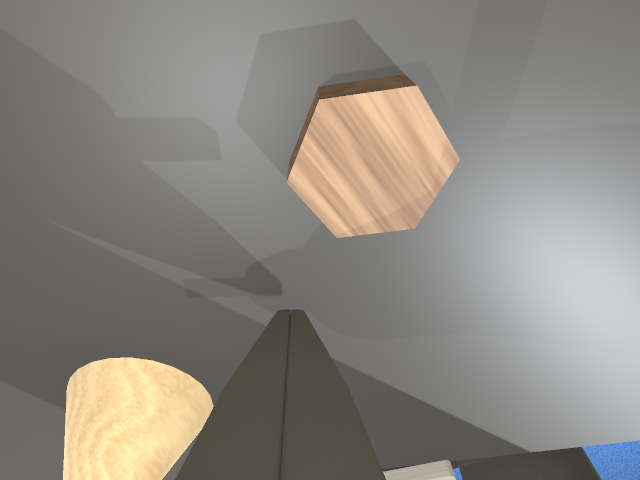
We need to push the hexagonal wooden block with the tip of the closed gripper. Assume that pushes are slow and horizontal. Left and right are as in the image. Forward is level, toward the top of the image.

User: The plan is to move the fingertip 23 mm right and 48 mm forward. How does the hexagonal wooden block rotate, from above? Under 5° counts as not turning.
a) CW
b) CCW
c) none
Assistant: c
